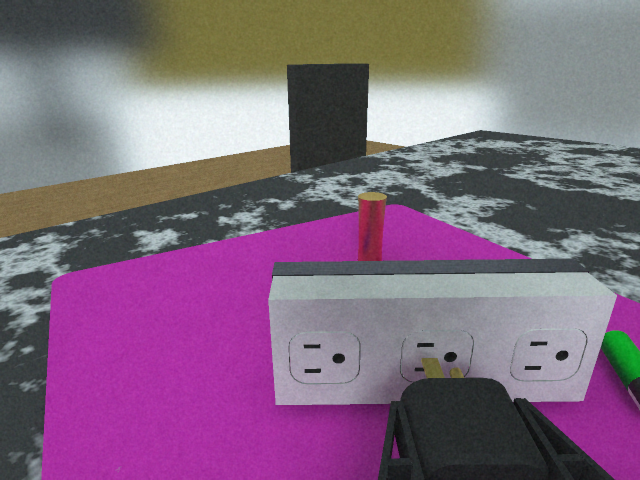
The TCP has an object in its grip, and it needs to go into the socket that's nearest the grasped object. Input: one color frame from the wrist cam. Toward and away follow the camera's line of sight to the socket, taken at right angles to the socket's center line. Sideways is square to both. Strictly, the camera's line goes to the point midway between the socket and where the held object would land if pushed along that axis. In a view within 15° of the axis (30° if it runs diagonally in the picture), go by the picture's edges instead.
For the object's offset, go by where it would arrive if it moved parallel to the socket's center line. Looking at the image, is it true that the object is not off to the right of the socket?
Yes
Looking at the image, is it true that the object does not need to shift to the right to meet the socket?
No
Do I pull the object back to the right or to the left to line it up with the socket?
right
